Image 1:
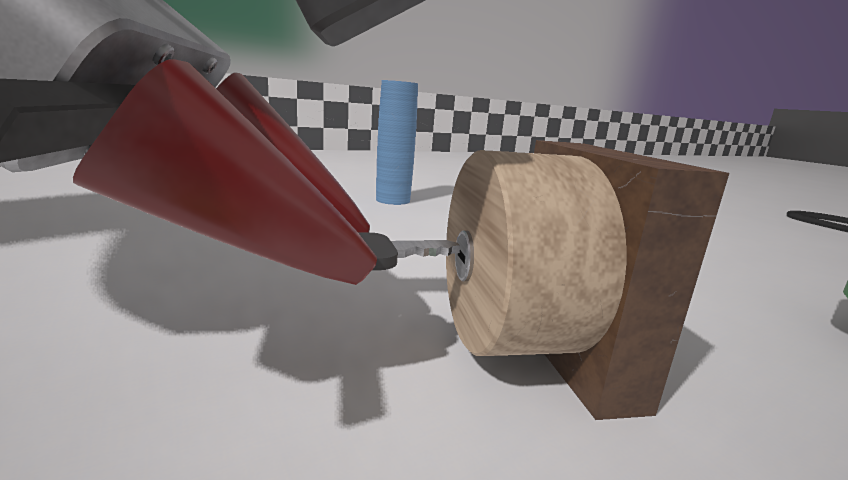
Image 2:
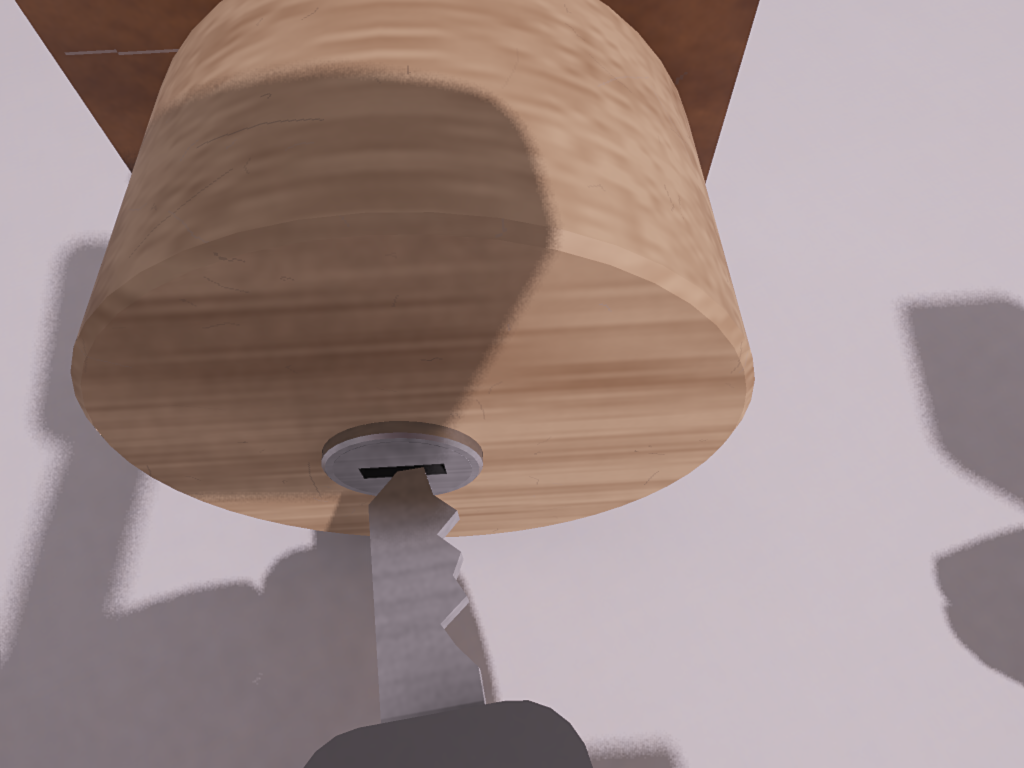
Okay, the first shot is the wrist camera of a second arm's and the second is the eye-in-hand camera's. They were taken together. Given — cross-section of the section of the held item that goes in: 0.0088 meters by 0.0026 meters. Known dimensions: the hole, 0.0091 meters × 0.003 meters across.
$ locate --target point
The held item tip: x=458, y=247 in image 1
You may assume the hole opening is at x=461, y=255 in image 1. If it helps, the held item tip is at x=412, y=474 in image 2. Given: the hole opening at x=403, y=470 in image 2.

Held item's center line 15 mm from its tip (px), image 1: x=414, y=248
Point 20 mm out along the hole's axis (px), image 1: x=402, y=255
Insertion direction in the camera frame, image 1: [0.98, 0.02, 0.20]
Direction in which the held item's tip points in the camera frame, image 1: [0.95, -0.02, 0.30]
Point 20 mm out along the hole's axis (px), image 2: x=396, y=672
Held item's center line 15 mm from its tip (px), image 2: x=427, y=627
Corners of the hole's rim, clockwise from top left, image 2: x=358, y=467, x=444, y=463, x=447, y=473, x=364, y=478
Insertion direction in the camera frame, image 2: [-0.05, -0.86, 0.50]
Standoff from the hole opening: 2 mm
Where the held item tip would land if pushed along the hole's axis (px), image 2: x=413, y=457
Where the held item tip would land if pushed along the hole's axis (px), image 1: x=463, y=247
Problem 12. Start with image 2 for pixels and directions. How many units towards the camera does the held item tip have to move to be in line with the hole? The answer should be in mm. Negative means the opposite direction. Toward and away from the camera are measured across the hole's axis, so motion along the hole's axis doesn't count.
-4
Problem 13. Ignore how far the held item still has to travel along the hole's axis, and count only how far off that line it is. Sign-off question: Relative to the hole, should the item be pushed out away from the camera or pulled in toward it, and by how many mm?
Out away from the camera, 4 mm
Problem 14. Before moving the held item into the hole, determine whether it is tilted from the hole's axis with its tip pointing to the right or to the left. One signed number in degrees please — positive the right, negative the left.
-6
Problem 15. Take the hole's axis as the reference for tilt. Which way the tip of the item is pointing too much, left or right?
It points too much to the left.
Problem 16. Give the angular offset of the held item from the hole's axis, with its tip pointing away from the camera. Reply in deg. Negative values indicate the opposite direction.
1
